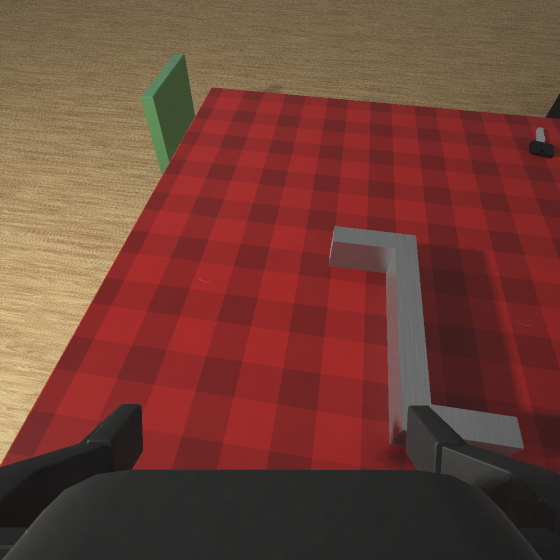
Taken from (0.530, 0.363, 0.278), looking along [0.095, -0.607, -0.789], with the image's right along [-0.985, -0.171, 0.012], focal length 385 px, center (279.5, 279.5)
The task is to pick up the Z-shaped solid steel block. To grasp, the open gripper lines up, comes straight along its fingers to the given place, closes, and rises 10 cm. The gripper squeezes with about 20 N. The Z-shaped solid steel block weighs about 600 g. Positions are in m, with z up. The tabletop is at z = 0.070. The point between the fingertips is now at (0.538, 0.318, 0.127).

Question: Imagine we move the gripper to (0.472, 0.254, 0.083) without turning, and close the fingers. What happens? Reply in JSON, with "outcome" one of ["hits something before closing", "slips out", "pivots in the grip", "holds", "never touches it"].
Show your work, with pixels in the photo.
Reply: Open fingertips: (320, 356) and (500, 357)
Their height above the table: 0.013 m
Way in: clear.
The fingers overlap it by 0.025 m from their tips.
Width at the pads: 0.017 m
Once gripped, the pads press on it head-on.
Weight: about 600 g
Center of mass: (404, 326)
The pads can hold that.
Answer: {"outcome": "holds"}

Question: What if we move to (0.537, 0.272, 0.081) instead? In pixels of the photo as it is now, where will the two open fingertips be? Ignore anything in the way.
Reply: (199, 370) and (382, 371)

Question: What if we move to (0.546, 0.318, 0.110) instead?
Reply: (133, 436) and (374, 437)

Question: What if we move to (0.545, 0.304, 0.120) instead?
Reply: (142, 395) and (382, 396)

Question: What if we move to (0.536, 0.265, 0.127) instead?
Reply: (189, 312) and (405, 313)

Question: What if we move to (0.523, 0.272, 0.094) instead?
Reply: (221, 362) and (415, 363)

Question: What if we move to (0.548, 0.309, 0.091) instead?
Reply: (149, 427) and (362, 428)

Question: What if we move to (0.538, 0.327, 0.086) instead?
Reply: (160, 475) and (382, 476)
